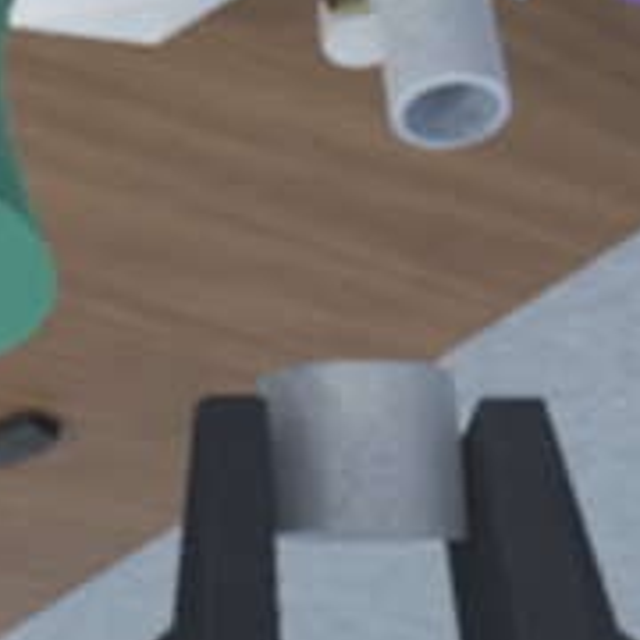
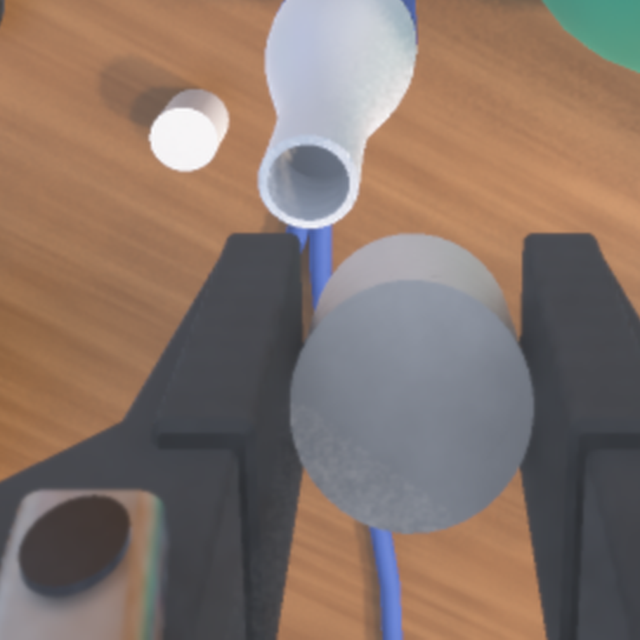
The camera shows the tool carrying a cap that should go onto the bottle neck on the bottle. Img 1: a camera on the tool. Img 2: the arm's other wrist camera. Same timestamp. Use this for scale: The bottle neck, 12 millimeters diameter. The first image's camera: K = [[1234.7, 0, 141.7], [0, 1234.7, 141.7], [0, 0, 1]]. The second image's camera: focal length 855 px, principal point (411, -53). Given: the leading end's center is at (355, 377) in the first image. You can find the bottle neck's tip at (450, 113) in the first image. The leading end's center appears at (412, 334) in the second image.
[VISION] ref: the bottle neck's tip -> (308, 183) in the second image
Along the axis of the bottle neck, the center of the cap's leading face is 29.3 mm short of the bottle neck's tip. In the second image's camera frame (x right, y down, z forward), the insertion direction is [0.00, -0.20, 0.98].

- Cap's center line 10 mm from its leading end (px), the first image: (362, 494)
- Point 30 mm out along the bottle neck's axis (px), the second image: (266, 348)
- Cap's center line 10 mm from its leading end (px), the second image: (411, 383)
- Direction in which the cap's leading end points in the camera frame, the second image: [0.00, 0.09, 1.00]
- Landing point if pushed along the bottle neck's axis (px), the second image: (412, 176)
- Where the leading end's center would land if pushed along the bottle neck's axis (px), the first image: (329, 118)
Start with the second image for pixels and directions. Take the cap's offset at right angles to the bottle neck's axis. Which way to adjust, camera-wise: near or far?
Far.
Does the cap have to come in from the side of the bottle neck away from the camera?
No
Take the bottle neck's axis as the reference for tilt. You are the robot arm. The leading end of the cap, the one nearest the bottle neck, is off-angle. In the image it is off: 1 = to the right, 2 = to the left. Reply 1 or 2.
1
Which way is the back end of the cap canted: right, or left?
It's canted left.
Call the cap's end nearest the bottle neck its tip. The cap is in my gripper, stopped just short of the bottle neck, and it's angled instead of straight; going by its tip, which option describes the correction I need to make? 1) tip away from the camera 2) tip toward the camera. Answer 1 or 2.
2
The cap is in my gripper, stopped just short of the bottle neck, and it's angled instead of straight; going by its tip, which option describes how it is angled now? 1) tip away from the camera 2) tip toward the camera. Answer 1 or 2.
1
